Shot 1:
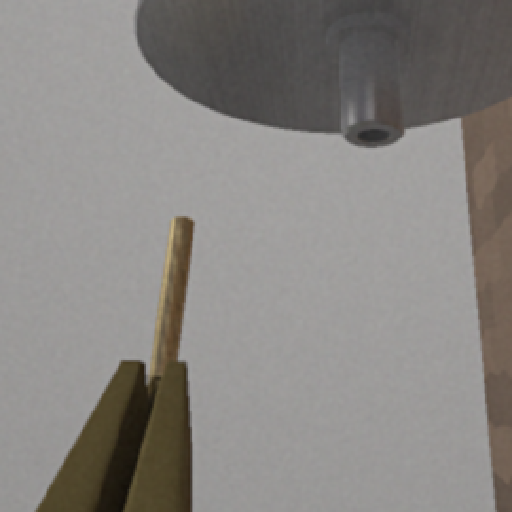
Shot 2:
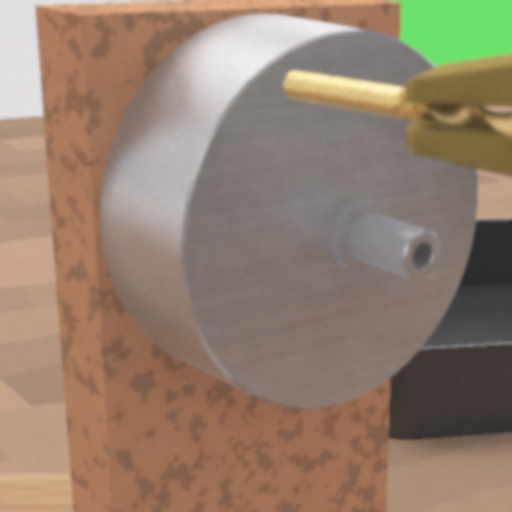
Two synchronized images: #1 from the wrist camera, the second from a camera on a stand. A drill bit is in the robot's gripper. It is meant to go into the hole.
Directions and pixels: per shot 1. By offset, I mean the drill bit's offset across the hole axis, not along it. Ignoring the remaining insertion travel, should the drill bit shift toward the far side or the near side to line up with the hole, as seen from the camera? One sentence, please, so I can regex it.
It should shift toward the near side.

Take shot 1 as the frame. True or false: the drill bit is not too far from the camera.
False

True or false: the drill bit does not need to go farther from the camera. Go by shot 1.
True

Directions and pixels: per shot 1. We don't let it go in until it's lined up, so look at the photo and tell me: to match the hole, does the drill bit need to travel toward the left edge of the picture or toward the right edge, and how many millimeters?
Toward the right edge, 27.8 mm

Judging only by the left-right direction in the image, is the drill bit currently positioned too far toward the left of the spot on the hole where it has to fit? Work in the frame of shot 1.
Yes

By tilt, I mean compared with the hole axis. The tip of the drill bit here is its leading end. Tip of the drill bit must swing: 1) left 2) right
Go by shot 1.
1

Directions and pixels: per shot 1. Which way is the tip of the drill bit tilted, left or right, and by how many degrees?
Right, 2.3 degrees

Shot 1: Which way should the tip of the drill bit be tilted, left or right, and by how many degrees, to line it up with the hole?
Left, 2.3 degrees
